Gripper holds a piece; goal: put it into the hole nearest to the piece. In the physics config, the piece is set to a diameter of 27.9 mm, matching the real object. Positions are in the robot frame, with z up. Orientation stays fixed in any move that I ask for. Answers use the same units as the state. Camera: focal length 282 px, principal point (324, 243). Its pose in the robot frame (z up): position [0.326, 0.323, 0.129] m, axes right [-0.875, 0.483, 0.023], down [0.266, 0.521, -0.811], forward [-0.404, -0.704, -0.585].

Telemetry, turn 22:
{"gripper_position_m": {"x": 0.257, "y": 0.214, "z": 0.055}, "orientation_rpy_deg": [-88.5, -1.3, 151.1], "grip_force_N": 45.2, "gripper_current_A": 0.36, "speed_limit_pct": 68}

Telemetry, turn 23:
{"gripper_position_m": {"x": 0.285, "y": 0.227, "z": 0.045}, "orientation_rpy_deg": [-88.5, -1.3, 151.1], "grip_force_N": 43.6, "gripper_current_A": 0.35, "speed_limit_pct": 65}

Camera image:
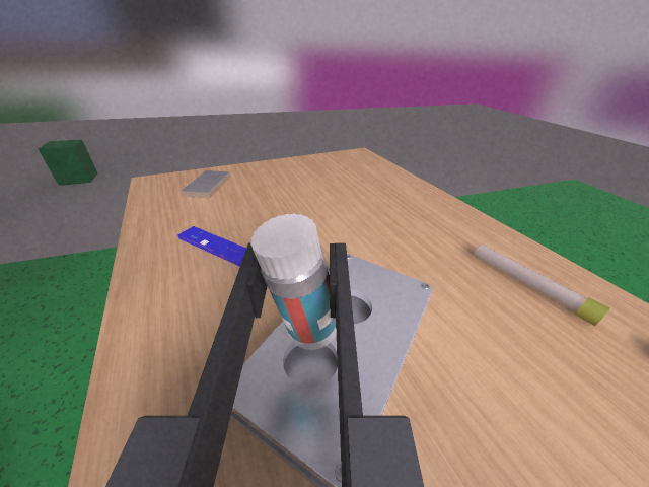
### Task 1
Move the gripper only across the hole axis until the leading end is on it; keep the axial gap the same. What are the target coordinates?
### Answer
{"x": 0.289, "y": 0.230, "z": 0.045}
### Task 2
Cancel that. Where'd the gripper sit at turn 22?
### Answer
{"x": 0.257, "y": 0.214, "z": 0.055}
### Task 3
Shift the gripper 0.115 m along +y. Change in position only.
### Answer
{"x": 0.000, "y": 0.115, "z": 0.000}
